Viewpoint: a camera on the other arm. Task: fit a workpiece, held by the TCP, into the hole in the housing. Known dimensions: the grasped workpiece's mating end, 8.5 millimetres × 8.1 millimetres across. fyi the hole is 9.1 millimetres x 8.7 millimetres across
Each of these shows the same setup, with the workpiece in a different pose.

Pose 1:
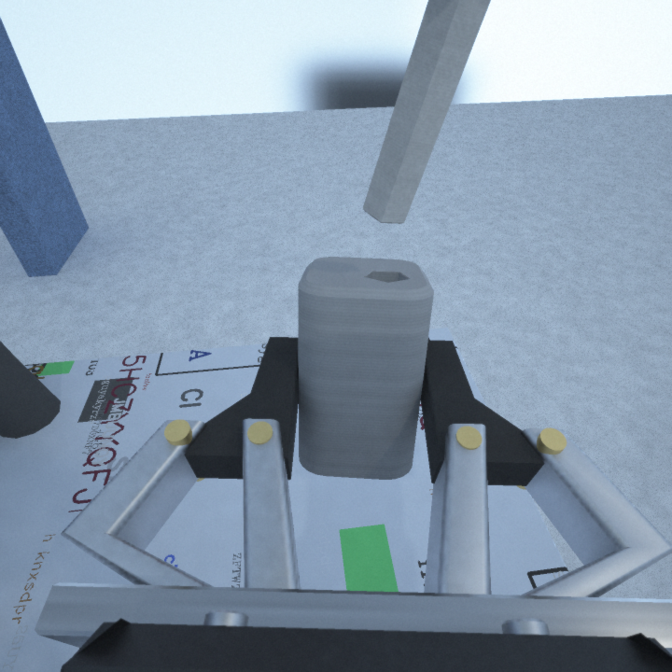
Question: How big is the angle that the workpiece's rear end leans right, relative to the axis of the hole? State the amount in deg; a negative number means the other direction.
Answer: 15
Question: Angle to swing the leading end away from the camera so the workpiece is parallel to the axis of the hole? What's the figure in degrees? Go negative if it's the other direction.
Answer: -16

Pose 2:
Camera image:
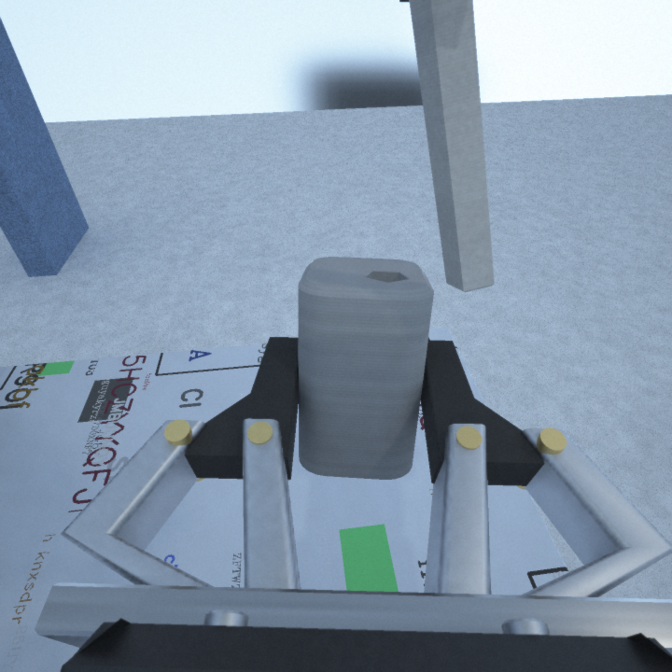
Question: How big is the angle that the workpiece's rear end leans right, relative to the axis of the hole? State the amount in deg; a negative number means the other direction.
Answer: -14
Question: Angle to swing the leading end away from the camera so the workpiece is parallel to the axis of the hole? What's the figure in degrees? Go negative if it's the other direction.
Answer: -9

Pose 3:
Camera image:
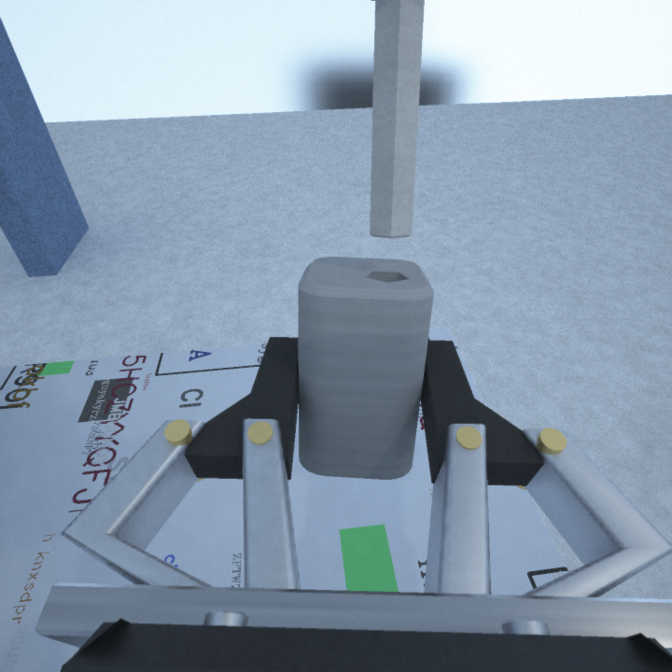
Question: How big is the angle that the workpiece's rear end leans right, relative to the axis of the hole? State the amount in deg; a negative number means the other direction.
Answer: -2
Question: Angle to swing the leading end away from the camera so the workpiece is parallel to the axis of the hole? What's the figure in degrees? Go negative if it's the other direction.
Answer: 3

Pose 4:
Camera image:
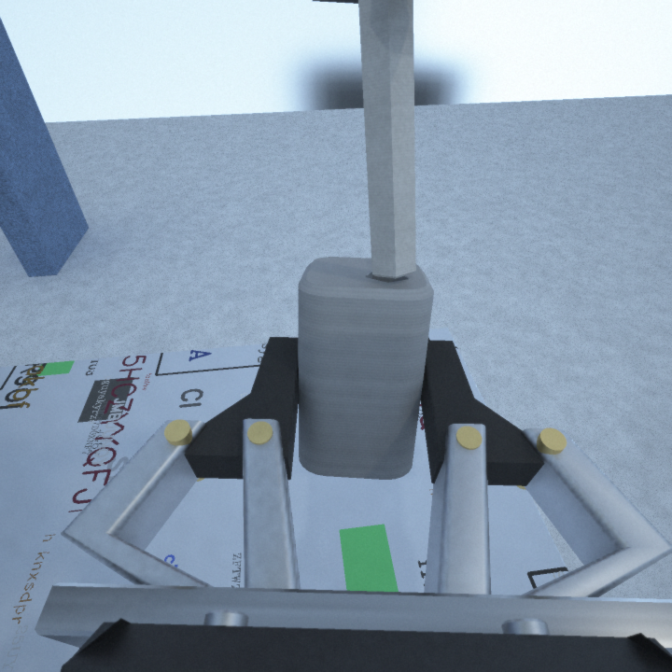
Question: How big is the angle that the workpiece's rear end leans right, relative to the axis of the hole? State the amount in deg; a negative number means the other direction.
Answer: -6
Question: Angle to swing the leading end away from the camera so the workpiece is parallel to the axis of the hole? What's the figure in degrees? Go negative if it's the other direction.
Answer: -1

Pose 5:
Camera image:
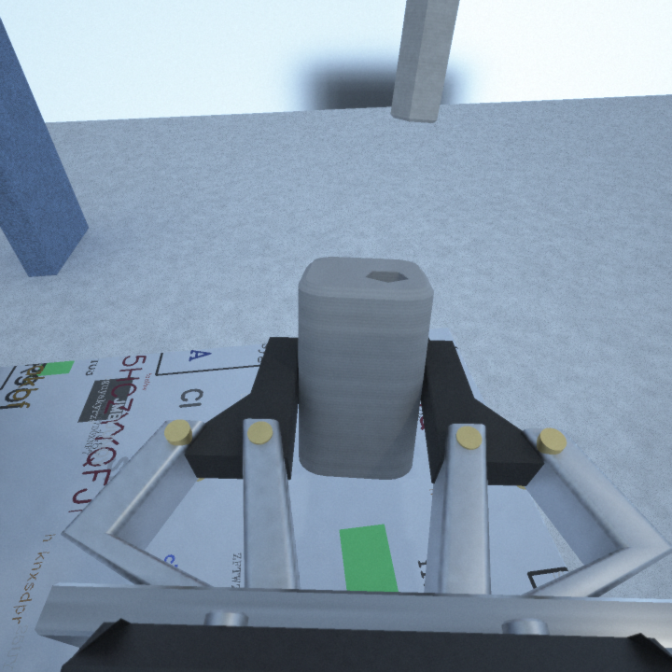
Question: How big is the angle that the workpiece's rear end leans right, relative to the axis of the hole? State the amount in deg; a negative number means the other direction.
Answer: 5
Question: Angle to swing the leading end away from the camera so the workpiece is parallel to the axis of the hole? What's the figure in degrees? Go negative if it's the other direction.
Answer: -9

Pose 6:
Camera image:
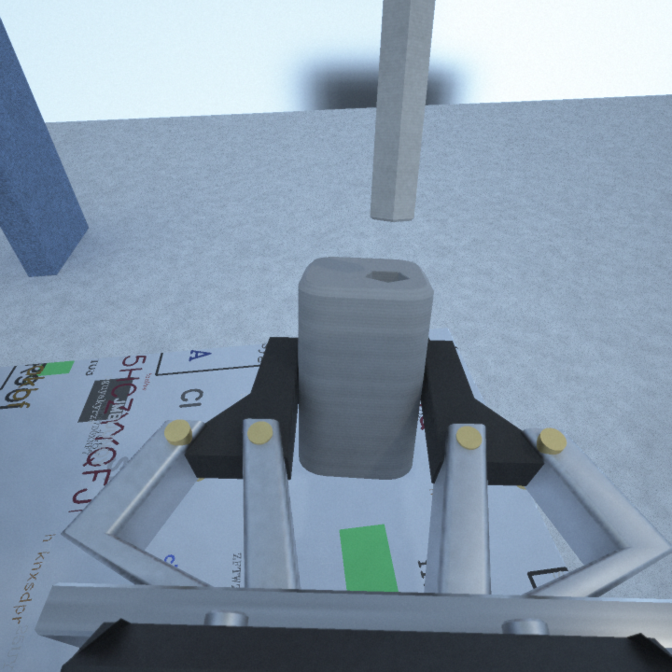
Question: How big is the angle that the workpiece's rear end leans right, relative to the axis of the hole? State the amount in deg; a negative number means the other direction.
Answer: 0
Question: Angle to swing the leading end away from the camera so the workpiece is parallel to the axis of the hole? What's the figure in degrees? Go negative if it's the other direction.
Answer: 0

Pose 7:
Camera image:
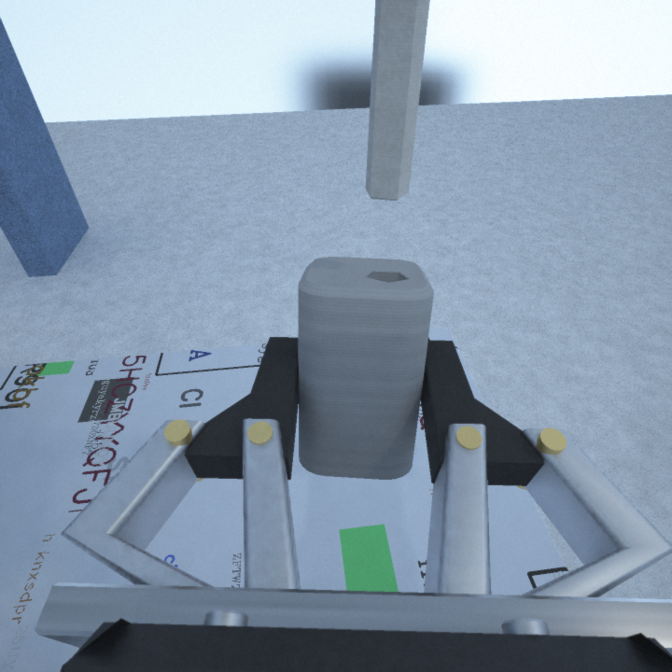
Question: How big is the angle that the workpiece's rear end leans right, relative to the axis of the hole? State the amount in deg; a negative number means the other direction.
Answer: 1
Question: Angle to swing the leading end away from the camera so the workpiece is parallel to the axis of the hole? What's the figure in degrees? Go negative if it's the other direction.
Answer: -13

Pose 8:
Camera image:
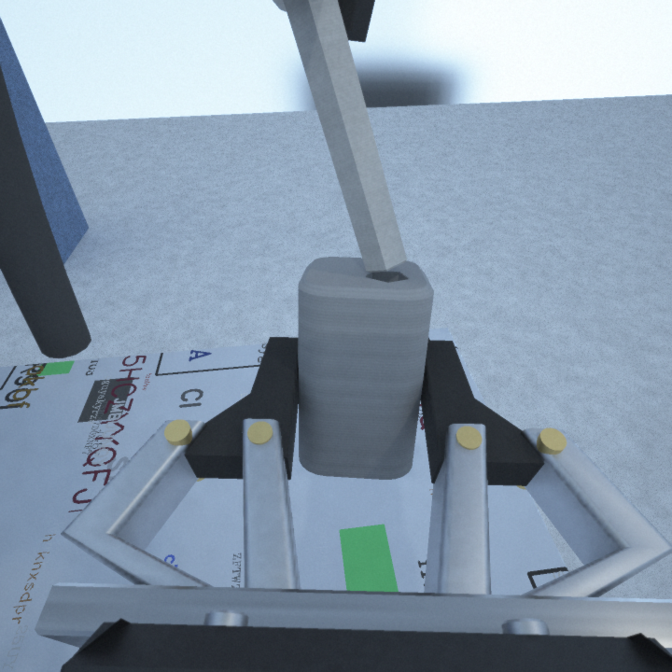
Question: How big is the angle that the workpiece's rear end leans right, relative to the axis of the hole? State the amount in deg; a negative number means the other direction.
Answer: -20
